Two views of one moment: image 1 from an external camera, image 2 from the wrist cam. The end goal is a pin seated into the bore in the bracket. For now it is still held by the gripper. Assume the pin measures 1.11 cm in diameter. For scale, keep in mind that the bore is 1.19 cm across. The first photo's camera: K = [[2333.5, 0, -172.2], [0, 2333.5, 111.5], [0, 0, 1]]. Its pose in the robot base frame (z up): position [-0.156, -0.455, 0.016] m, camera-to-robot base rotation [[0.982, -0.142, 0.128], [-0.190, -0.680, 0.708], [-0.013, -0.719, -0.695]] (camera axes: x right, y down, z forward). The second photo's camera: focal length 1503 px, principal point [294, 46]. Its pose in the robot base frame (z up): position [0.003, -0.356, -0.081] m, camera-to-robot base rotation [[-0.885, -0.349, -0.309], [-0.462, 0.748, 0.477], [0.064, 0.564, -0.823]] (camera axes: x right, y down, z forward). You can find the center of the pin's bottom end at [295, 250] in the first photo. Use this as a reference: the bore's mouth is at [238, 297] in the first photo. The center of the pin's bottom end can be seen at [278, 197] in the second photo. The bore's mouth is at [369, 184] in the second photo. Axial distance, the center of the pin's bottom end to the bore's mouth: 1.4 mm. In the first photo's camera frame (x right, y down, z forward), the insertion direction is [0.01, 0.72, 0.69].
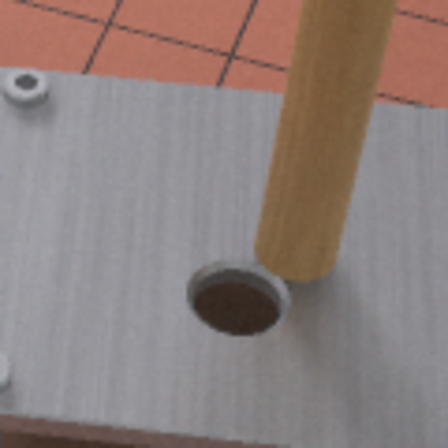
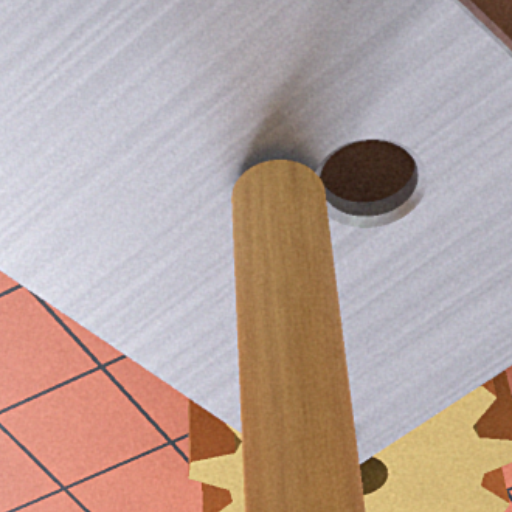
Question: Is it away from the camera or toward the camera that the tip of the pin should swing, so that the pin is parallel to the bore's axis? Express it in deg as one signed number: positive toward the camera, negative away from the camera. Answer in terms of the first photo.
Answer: 0.7
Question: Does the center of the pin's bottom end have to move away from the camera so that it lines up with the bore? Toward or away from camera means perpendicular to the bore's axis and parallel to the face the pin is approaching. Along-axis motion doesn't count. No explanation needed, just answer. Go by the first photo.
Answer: no
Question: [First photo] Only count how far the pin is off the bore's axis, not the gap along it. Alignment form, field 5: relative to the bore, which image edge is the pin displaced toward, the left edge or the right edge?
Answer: Right edge
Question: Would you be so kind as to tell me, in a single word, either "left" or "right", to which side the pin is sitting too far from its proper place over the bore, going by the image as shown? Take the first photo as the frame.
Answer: right
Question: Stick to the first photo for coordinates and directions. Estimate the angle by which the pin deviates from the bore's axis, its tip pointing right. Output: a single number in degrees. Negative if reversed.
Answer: -1.1
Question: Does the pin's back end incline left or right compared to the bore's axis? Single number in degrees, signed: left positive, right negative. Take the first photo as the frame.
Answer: -1.1
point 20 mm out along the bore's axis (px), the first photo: [255, 193]
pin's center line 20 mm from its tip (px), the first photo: [317, 147]
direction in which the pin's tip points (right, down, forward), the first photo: [0.00, 0.71, 0.71]
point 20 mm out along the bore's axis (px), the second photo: [389, 302]
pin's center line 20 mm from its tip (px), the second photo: [288, 315]
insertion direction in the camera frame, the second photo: [-0.06, -0.56, 0.82]
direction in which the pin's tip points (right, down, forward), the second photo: [-0.06, -0.55, 0.84]
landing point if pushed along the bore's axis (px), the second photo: [277, 189]
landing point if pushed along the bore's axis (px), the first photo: [294, 257]
